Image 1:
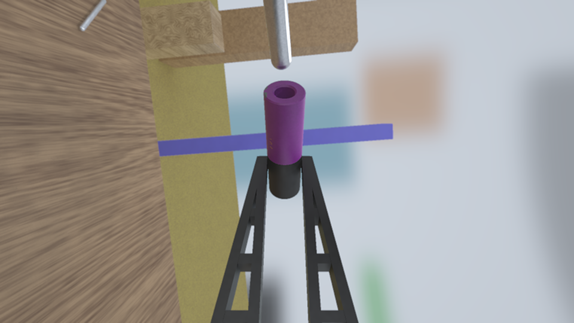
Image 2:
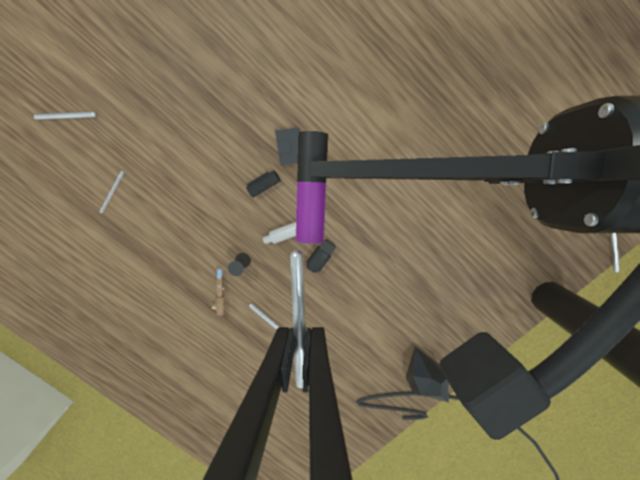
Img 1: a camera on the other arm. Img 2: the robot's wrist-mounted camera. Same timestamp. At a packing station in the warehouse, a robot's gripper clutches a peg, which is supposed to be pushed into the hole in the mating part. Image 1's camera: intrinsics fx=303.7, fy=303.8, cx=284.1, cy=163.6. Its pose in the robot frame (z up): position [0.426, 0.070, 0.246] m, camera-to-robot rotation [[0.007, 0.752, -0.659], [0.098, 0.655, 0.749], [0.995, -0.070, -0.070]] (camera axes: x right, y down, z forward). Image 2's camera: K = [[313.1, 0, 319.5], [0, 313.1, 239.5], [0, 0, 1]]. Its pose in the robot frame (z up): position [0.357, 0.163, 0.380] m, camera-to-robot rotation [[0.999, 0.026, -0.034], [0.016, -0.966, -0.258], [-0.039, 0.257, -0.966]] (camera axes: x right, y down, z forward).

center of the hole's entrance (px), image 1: [284, 91]
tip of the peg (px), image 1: [282, 68]
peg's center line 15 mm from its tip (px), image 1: [277, 19]
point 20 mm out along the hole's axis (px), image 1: [284, 25]
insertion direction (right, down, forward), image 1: [0.00, 0.67, 0.74]
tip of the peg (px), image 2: [296, 249]
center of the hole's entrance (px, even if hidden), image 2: [309, 241]
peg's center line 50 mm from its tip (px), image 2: [300, 345]
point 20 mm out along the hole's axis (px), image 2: [308, 283]
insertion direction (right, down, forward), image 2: [0.04, -0.99, -0.16]
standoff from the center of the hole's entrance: 4 mm
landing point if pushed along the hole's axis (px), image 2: [296, 240]
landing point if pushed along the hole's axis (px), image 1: [282, 80]

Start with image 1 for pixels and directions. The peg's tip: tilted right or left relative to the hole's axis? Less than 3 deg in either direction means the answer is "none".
right

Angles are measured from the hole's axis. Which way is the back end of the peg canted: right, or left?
It's canted left.

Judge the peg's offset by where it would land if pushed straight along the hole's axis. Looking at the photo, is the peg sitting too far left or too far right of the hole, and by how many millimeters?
Too far left, 1 mm

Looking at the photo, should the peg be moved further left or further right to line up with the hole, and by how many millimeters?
Further right, 1 mm

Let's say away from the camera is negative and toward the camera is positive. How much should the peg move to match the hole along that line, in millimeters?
+6 mm

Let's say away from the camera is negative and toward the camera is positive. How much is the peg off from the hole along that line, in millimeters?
-6 mm
